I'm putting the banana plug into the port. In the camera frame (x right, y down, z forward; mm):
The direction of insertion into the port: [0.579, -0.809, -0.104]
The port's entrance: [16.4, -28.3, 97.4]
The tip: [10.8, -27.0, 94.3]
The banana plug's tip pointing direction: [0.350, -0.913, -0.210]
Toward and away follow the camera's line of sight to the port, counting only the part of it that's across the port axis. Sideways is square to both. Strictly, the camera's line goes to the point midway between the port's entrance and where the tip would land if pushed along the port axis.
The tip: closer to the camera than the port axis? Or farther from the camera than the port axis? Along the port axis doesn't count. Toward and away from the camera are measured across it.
closer
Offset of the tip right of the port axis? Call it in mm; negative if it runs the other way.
-4.0
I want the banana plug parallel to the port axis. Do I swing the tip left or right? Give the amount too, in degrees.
right, 15°
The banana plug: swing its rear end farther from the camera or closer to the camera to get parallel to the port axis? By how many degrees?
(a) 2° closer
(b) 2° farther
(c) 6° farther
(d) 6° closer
d
